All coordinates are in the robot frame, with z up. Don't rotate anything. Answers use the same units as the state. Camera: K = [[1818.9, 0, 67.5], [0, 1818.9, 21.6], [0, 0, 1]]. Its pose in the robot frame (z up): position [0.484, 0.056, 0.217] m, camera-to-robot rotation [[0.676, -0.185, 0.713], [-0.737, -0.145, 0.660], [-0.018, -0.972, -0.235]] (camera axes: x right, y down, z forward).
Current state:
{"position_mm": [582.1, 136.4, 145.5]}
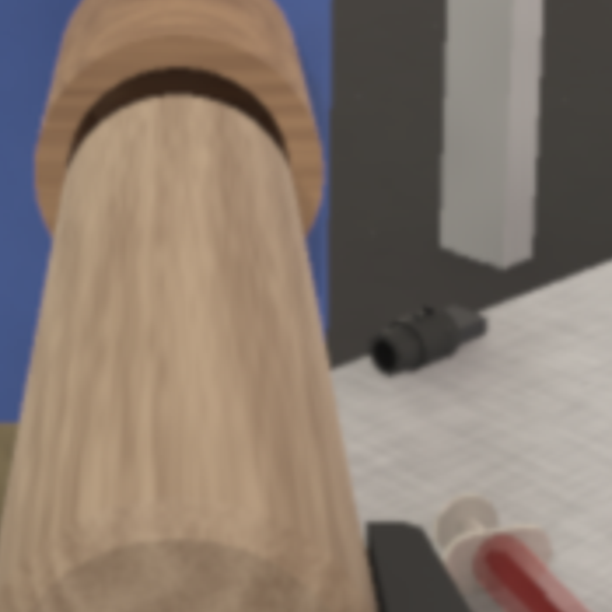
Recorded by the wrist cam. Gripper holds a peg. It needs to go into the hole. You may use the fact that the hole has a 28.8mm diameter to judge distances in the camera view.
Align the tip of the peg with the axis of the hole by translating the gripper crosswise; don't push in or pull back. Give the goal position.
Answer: [582.1, 136.4, 145.5]
